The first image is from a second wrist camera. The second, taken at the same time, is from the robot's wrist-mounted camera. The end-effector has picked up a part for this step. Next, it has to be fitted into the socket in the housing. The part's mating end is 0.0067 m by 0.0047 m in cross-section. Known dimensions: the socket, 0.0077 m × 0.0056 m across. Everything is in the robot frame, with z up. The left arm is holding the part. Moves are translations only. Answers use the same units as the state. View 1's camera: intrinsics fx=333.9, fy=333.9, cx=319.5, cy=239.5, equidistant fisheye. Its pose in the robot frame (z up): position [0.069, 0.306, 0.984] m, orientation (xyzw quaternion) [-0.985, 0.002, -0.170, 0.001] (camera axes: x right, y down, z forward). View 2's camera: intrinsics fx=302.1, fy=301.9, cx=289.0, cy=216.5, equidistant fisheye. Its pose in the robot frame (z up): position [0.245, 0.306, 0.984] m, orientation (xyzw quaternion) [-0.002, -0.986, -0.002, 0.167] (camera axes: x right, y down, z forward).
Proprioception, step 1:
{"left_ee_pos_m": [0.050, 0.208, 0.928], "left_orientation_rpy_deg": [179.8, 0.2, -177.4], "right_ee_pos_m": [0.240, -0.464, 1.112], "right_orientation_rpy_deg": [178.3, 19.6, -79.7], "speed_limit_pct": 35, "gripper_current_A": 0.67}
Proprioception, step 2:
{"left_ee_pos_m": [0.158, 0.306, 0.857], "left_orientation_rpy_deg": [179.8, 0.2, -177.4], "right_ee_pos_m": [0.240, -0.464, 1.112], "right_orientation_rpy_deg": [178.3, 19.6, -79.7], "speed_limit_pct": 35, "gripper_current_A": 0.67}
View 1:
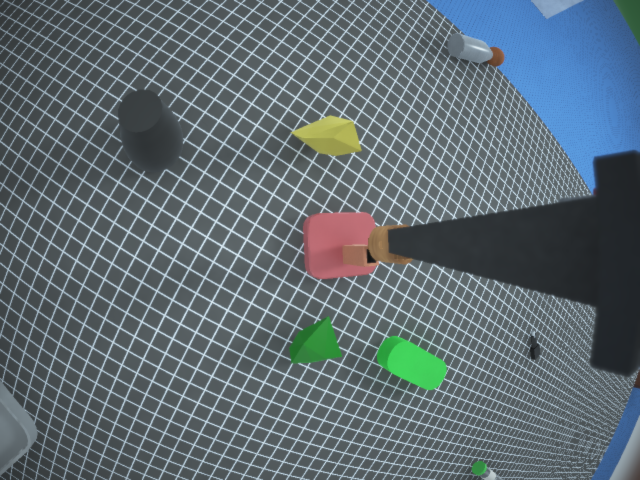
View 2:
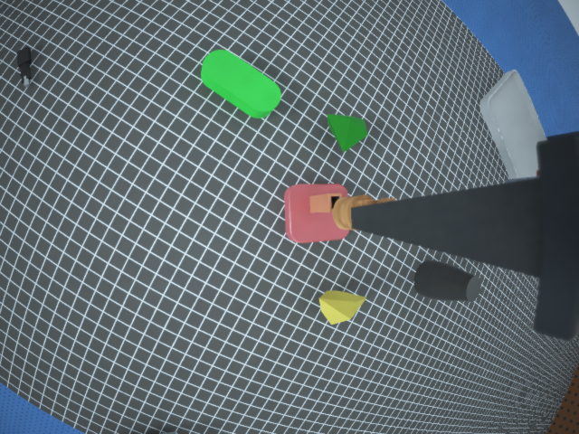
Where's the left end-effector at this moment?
[0.158, 0.306, 0.857]
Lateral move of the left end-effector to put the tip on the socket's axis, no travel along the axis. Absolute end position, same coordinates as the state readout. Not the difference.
[0.158, 0.299, 0.857]
